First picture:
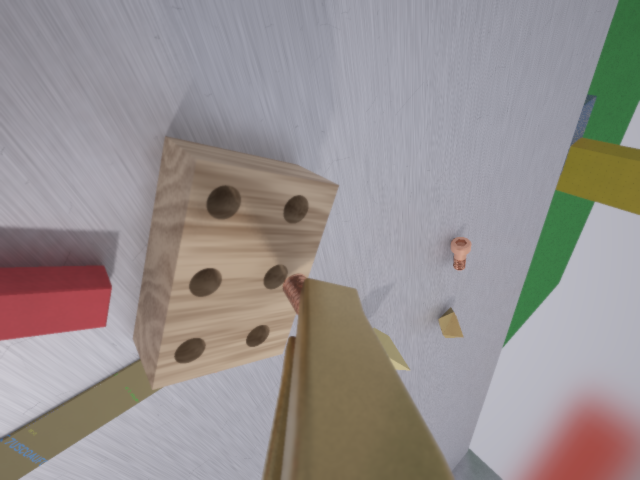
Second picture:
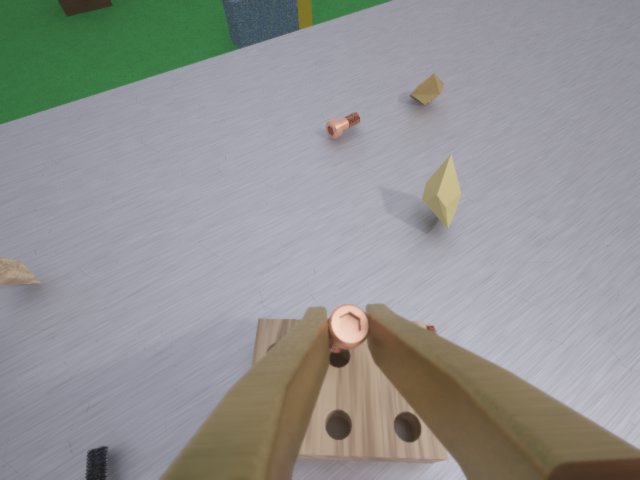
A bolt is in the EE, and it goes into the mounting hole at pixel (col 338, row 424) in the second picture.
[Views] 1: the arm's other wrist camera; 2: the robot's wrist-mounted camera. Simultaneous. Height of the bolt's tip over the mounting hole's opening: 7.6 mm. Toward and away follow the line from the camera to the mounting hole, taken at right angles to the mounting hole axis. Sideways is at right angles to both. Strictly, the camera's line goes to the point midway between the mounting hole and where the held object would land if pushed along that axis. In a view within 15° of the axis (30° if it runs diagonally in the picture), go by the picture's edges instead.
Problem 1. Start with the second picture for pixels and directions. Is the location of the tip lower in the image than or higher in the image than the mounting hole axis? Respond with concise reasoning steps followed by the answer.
Tip at (336, 341), mounting hole at (338, 424)
Gap along the axis ≈ 7.6 mm
Pushed straight in, it lands at (336, 346)
Its miss has a component of 77.6 px up in the image
Scale that way ≈ 2.08 px/mm
Offset = 77.6 / 2.08 = 37.3 mm
Answer: Higher
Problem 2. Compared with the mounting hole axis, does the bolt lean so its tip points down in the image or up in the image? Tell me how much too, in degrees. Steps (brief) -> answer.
Tip at (336, 341)
30 mm back along its center line: (347, 327)
If it were straight, that would be at (336, 318)
The difference has a component of 8.2 px down in the image
At about 2.12 px/mm, that's 8.2 / 2.12 = 3.9 mm
Its tail end leans asin(3.9 / 30) = 7° that way, so its tip points up in the image
Answer: 7° up
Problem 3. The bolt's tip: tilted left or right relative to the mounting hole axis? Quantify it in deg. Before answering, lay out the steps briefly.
Tip at (336, 341)
30 mm back along its center line: (347, 327)
If it were straight, that would be at (336, 318)
The difference has a component of 10.3 px right
At about 2.23 px/mm, that's 10.3 / 2.23 = 4.6 mm
Its tail end leans asin(4.6 / 30) = 9° that way, so its tip points left
Answer: 9° left
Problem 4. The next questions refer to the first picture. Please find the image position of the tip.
(294, 283)
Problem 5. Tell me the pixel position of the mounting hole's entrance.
(206, 282)
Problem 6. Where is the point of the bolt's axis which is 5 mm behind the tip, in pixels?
(298, 290)
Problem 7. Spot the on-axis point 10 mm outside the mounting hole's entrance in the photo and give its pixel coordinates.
(216, 296)
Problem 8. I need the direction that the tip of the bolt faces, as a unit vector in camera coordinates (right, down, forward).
[-0.46, -0.56, 0.68]
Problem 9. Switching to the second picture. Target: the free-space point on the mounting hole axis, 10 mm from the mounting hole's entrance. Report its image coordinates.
(338, 421)
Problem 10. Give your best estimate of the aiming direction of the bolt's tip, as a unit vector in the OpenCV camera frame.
[-0.12, 0.48, 0.87]
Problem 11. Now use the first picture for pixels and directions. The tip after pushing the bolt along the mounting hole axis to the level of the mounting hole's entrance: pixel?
(284, 274)
